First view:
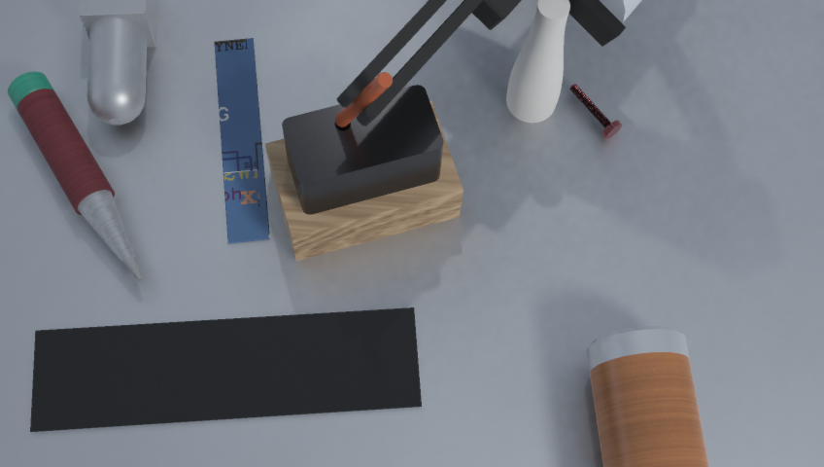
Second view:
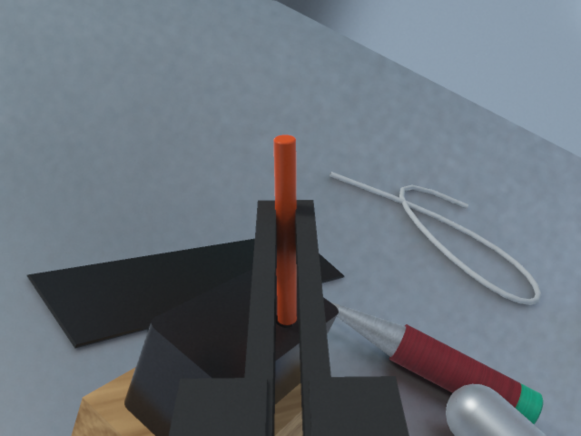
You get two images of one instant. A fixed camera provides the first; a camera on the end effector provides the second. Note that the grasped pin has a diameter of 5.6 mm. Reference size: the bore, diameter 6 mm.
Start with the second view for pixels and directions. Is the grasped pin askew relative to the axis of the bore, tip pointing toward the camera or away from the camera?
away
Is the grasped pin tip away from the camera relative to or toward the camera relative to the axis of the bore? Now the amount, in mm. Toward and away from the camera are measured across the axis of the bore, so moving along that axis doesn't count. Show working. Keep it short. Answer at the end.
The second view: tip at [287, 319], bore at [283, 320]
The first view: tip at [341, 120], bore at [342, 123]
Let g be the gap along the axis, d the offset away from the second view's camera, and s the offset to the right in the second view
s ≈ 1.0 mm
In the second view it looks 0.7 mm out along the axis: 0.82 g + 0.58 d = 0.7
In the first view it looks -0.3 mm across the axis (right is positive): -0.85 d - 0.53 s = -0.3
Solving: g = 1.0 mm, d = -0.3 mm
Answer: 0.3 mm toward
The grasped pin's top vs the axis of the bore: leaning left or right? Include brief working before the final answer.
Tip at [287, 319]
50 mm back along its center line: [285, 164]
If it were straight, that would be at [356, 174]
The difference has a component of 67.4 px left
At about 3.9 px/mm, that's 67.4 / 3.9 = 17.3 mm
Its top leans asin(17.3 / 50) = 20° that way, so its tip points right
Answer: left
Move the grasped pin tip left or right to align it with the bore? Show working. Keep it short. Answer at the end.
Tip at [287, 319], bore at [283, 320]
Gap along the axis ≈ 1.1 mm
Pushed straight in, it lands at [285, 322]
Its miss has a component of 3.3 px right
Scale that way ≈ 3.38 px/mm
Offset = 3.3 / 3.38 = 1.0 mm
Answer: left
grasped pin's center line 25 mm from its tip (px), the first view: [359, 103]
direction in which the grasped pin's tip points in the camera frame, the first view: [-0.32, 0.16, 0.93]
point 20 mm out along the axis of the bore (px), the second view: [308, 267]
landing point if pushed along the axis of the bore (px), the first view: [341, 121]
